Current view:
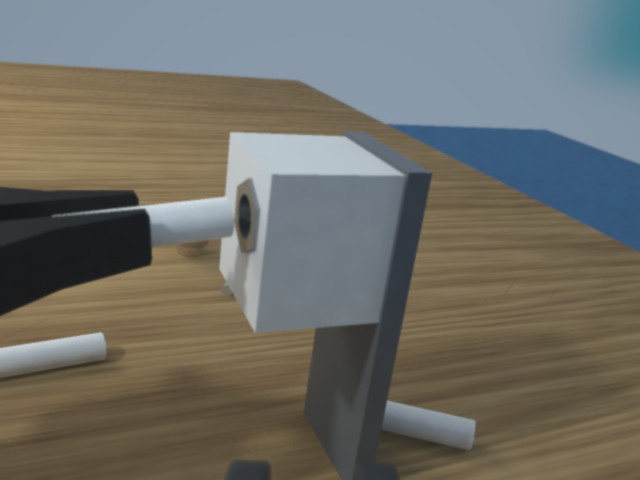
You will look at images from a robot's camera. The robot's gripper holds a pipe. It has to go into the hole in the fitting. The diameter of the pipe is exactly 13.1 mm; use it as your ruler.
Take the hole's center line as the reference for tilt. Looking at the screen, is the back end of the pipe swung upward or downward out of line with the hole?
downward
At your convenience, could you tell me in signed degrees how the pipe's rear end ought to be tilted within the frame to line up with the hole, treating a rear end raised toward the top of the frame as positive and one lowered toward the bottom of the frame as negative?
+6°
